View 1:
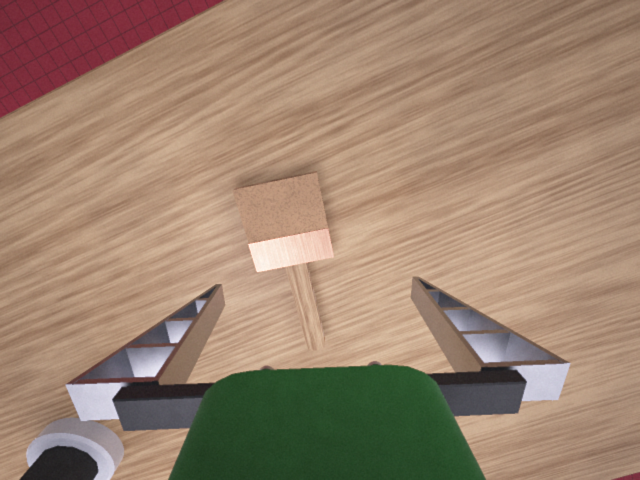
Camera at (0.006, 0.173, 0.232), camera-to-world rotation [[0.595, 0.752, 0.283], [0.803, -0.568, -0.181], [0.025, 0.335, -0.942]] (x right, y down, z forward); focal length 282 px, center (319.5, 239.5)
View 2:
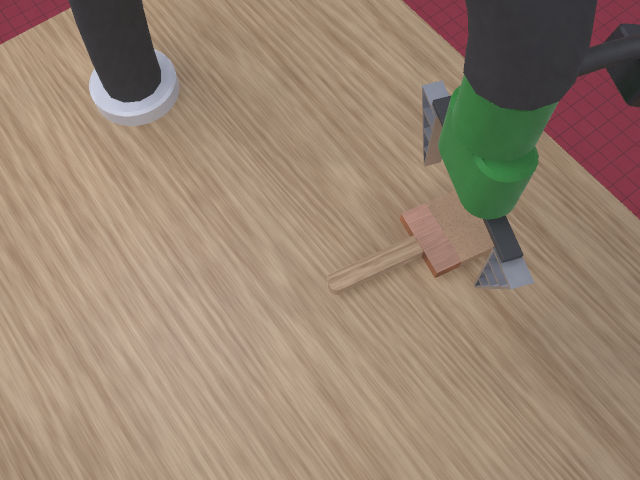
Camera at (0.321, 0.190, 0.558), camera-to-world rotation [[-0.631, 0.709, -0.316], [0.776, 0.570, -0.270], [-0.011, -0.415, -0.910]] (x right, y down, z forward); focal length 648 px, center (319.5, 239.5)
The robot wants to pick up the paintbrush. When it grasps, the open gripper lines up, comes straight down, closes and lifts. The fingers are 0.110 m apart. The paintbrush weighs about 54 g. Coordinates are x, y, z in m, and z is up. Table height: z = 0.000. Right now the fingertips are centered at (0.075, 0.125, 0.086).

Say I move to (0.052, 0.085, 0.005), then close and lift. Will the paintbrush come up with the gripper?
No.

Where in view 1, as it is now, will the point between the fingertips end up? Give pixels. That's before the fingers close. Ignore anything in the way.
(262, 249)

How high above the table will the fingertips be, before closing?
0.005 m

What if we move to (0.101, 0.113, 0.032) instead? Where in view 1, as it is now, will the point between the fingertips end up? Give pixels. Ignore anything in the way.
(324, 288)

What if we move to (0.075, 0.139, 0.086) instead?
(337, 278)

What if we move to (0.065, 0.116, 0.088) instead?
(294, 289)

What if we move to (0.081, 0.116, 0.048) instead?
(312, 276)
